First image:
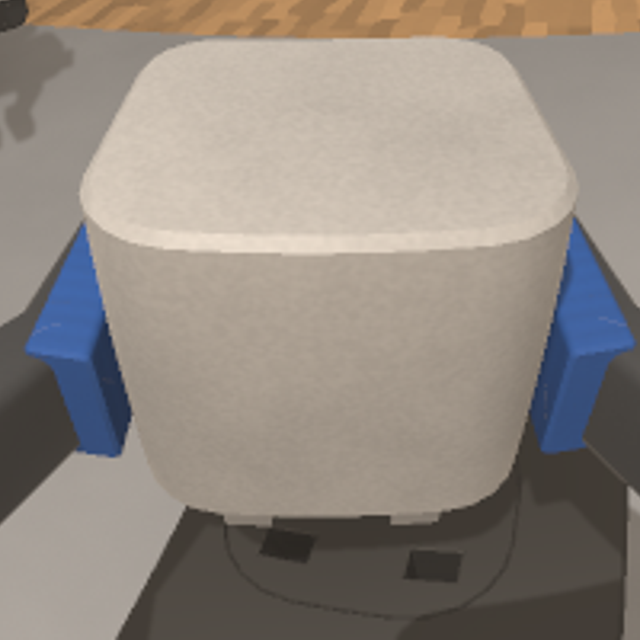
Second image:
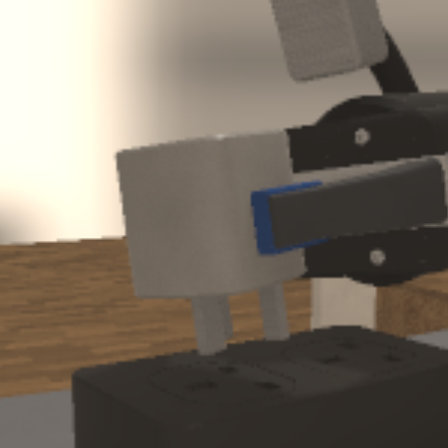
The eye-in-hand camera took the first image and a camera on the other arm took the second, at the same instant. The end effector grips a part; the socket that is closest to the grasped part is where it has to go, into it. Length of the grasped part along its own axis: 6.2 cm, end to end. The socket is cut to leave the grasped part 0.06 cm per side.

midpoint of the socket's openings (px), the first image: [373, 506]
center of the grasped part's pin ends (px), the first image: [331, 465]
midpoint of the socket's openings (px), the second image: [221, 381]
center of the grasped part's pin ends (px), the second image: [229, 346]
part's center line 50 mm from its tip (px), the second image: [205, 180]
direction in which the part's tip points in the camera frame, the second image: [0.14, 0.99, 0.00]
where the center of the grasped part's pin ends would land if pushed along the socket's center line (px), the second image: [229, 385]
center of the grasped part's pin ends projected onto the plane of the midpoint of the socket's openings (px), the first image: [343, 500]

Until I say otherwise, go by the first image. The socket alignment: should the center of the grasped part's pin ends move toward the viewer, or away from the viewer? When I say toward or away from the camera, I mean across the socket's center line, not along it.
toward

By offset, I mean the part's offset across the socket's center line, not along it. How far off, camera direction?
2.7 mm too far from the camera.

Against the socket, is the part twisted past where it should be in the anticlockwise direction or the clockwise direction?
anticlockwise

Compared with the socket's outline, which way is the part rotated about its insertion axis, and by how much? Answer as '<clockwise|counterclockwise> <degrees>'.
counterclockwise 15.8

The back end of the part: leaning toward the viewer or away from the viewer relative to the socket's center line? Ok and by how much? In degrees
away, 0.4°

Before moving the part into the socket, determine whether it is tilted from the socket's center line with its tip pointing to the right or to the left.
left

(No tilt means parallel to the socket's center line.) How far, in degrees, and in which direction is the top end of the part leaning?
8.8° to the right

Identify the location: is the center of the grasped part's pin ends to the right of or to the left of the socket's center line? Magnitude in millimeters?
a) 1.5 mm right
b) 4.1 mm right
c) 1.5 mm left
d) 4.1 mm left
d

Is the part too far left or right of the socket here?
left
